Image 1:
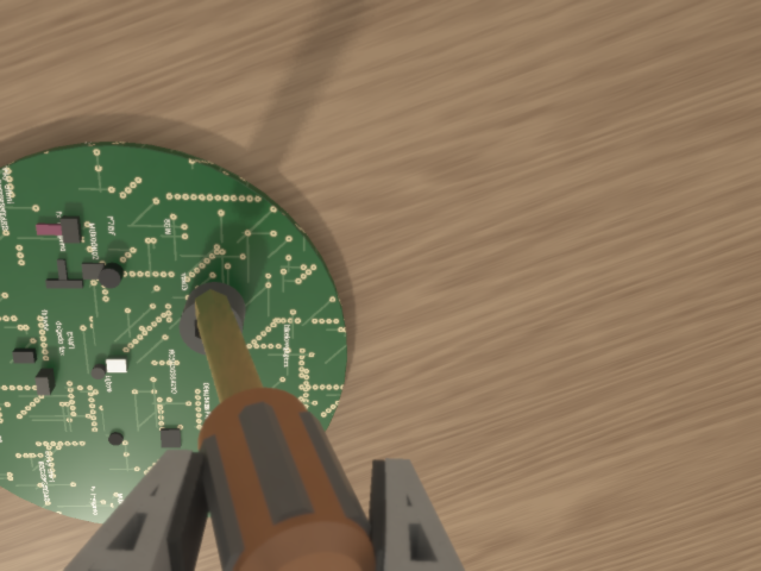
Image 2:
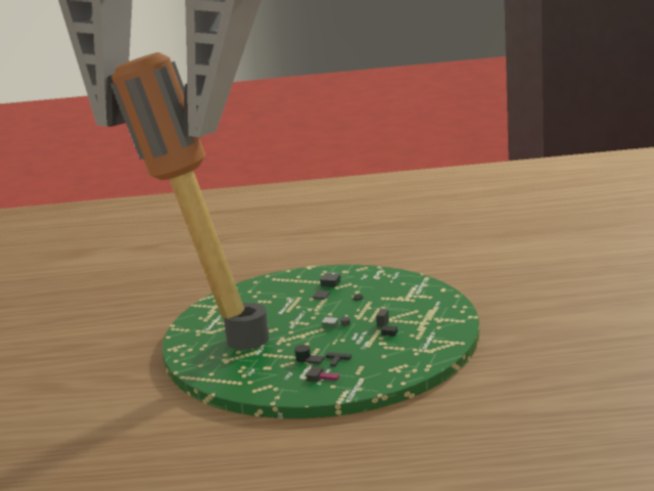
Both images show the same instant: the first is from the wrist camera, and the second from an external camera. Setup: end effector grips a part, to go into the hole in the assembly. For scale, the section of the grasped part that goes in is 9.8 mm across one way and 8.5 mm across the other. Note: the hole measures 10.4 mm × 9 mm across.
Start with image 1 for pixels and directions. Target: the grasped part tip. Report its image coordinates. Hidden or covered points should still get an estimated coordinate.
[210, 304]
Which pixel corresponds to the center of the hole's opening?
[211, 328]
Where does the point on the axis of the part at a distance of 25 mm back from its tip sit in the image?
[225, 346]
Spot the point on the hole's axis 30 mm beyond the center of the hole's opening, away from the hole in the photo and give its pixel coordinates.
[197, 383]
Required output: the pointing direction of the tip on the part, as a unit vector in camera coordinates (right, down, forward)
[-0.34, -0.39, 0.85]
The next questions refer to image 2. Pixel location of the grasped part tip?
[233, 314]
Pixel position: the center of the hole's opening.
[244, 311]
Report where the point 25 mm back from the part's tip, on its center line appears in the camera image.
[212, 257]
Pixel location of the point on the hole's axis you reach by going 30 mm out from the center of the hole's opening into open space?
[235, 243]
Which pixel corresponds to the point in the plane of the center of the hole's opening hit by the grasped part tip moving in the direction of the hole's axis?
[234, 321]
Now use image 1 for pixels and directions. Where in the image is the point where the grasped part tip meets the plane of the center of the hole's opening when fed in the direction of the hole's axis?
[211, 300]
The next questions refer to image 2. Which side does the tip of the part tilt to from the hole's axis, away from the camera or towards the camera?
towards
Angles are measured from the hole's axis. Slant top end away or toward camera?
toward
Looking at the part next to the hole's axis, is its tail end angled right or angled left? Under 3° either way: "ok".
left
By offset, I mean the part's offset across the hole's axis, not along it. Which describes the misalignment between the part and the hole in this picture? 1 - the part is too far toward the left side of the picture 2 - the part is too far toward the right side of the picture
1
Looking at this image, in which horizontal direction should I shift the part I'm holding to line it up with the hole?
To the right.
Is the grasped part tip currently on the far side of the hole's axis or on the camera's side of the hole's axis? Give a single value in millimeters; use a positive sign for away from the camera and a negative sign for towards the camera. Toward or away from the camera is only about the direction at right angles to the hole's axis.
-8
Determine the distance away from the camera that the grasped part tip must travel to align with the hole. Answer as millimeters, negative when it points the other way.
8
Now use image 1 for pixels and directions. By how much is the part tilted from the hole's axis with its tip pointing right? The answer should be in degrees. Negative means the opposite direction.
-14
